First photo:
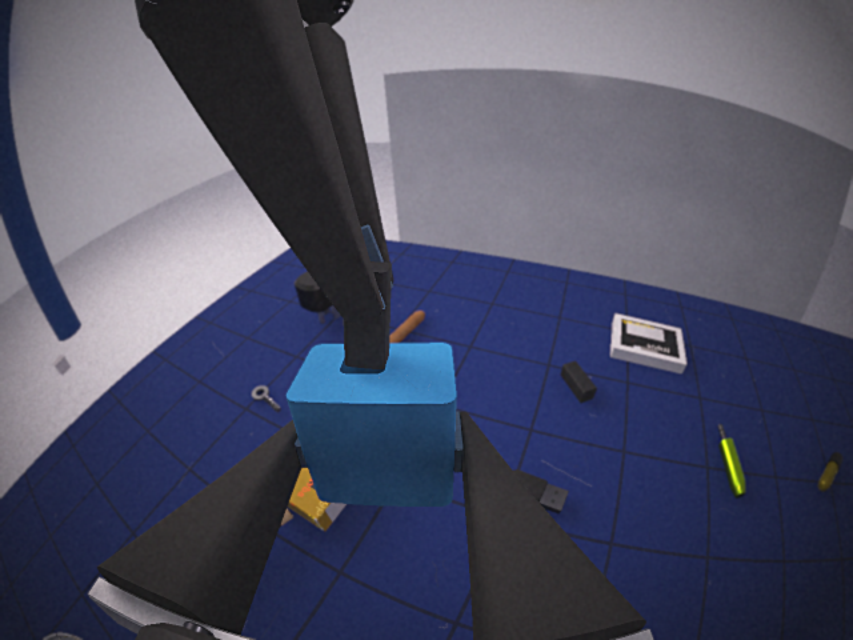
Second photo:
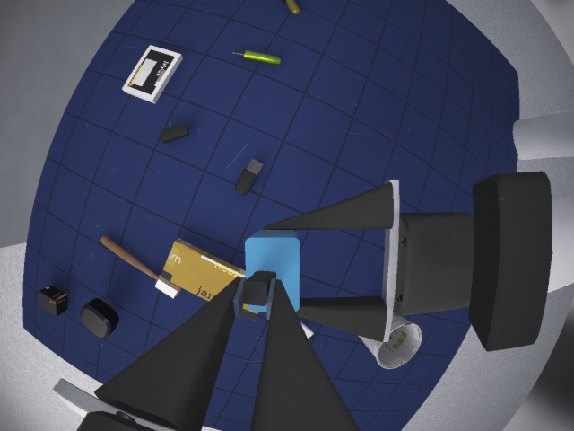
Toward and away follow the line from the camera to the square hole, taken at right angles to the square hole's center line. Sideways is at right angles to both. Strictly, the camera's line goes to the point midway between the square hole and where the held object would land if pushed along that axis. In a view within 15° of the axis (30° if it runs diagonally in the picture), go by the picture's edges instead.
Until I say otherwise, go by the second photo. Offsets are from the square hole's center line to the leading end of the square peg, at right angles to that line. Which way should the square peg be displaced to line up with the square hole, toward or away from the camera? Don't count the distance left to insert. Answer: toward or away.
away

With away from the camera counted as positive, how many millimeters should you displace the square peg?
1.4 mm

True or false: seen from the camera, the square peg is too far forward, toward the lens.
True

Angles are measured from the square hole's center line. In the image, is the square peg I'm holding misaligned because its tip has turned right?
Yes

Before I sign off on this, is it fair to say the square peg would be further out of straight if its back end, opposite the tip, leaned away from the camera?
No

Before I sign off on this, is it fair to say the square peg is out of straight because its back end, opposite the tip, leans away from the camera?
No

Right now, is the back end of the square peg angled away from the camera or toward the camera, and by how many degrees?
Toward the camera, 3 degrees
